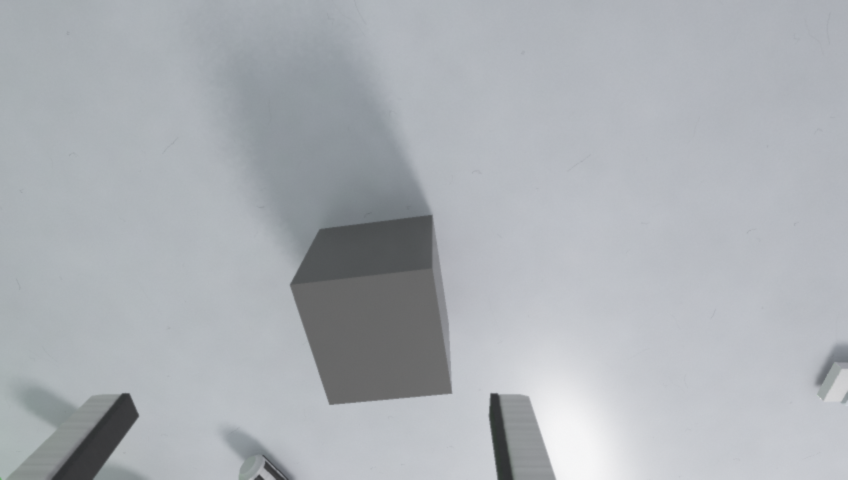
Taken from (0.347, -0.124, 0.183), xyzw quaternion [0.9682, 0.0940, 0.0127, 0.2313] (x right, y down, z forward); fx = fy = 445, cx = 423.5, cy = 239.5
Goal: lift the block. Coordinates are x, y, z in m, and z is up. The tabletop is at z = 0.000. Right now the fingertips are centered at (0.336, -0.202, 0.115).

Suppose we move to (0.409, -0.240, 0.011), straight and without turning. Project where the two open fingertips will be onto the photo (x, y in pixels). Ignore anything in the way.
(432, 314) and (595, 313)

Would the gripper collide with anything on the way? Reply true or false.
true

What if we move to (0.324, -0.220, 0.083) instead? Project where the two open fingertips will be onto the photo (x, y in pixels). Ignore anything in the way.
(165, 358) and (423, 357)

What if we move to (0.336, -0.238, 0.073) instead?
(220, 383) and (447, 383)

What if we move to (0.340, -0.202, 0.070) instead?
(237, 292) and (487, 291)
